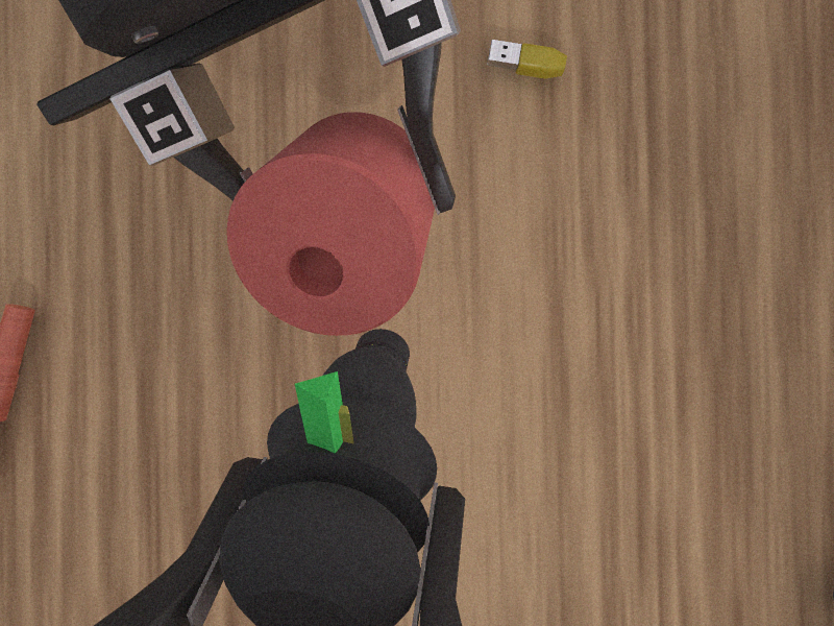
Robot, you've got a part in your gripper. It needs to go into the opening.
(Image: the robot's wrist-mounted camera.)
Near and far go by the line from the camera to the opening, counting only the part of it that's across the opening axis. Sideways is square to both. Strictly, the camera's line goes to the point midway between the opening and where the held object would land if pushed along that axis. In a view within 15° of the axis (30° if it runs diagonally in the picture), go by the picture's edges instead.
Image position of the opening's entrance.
(315, 273)
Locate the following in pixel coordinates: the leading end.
(383, 349)
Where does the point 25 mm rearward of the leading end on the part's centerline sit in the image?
(357, 439)
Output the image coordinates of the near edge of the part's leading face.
(392, 331)
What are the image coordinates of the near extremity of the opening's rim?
(323, 251)
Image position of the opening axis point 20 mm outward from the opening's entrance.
(286, 322)
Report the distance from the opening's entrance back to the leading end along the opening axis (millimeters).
9
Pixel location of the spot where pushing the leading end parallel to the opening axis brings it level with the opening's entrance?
(390, 326)
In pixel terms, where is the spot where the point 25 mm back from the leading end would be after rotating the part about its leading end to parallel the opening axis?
(360, 431)
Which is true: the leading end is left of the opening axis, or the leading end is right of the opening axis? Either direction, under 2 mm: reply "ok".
Right
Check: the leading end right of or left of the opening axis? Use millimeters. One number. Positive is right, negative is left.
20
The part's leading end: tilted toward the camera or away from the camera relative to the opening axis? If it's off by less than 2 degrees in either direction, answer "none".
Toward
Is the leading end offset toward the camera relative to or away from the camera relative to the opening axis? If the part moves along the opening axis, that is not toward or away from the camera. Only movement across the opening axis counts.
Away
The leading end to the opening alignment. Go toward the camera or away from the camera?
Toward
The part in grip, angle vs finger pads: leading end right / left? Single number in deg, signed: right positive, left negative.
-1.0
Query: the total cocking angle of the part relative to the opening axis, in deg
4.9
